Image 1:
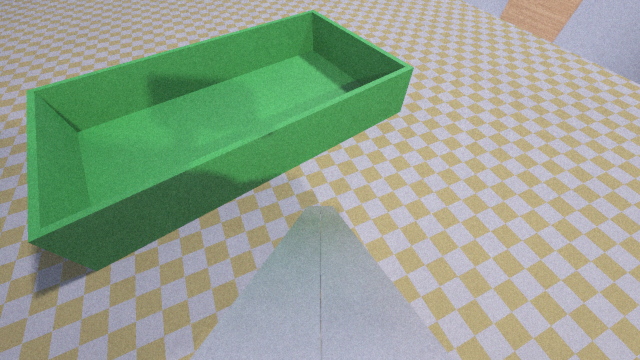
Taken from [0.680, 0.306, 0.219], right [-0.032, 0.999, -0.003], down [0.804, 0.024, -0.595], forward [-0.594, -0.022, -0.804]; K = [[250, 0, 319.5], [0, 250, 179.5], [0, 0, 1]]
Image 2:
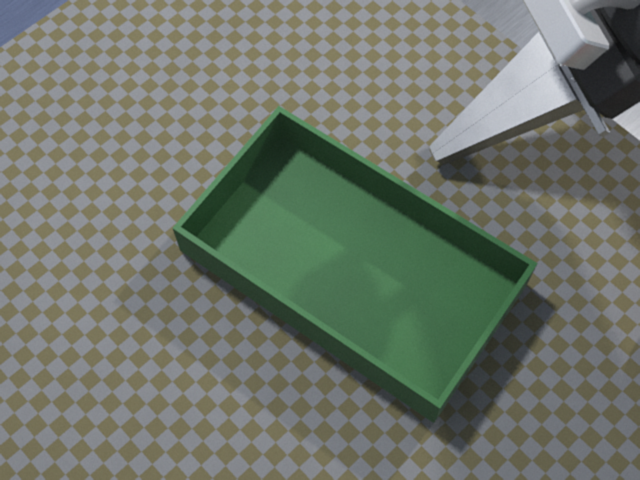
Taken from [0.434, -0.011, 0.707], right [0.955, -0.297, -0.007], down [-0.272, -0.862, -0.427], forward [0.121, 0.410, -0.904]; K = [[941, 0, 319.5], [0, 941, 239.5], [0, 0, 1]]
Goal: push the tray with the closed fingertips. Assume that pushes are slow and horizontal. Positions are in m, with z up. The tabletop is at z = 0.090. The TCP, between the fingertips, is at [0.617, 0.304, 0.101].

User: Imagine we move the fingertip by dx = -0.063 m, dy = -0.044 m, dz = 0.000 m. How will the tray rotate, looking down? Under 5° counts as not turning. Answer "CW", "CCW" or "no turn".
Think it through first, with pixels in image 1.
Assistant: The push goes from [320, 216] to [258, 133].
In image 1, it goes mostly up.
The center of mass is at [239, 110].
The push's line passes through the center of mass.
Pushing up, through the center of mass, slides it with almost no turn.
Answer: no turn
